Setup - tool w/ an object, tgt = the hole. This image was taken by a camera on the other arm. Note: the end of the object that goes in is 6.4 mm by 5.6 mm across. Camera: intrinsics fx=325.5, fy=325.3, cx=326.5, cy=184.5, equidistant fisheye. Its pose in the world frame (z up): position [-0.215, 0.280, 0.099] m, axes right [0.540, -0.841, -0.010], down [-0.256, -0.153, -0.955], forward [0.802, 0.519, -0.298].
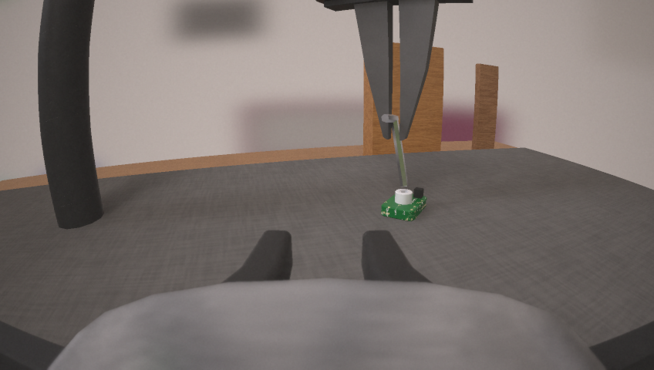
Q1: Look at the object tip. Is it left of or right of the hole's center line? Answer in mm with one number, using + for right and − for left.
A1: 0.1
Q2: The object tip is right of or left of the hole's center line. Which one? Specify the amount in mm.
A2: 0.1 mm right
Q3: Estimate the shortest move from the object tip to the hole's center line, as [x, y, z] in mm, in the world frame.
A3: [0.5, 0.3, 0.0]
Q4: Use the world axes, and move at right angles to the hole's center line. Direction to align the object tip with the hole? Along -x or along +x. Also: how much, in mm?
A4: 0.5 mm +x
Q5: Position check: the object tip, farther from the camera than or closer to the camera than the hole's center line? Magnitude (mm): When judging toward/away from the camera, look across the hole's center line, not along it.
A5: Can't tell exactly from this view: probably between 6.0 mm closer and 5.0 mm farther. A closer look or another angle would help.
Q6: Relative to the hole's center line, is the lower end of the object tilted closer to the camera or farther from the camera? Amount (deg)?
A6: 9.6° closer
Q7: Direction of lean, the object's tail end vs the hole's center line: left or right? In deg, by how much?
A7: 11.5° left
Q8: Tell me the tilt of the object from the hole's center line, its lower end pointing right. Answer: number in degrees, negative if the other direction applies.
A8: 11.5
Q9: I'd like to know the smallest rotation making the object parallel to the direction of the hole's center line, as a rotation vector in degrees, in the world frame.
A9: [14, -5, 0]
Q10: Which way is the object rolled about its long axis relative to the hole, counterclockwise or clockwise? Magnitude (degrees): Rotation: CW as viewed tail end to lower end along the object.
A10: Can't tell exactly from this view: probably between 36.0° clockwise and 22.0° counterclockwise. A closer look or another angle would help.
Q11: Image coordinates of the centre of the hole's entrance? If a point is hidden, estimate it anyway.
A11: (404, 191)
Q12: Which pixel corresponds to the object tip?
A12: (404, 186)
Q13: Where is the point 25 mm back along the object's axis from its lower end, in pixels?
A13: (399, 155)
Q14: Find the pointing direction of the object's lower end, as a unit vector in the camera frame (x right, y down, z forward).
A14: [0.16, 0.98, 0.09]
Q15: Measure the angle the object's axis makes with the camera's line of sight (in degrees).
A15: 82.6
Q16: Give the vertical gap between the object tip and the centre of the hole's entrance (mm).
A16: 4.4
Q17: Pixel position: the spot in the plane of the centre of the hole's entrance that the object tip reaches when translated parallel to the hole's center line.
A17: (404, 191)
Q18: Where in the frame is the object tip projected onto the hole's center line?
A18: (404, 186)
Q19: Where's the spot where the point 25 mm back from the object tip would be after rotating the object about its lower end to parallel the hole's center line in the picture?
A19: (406, 155)
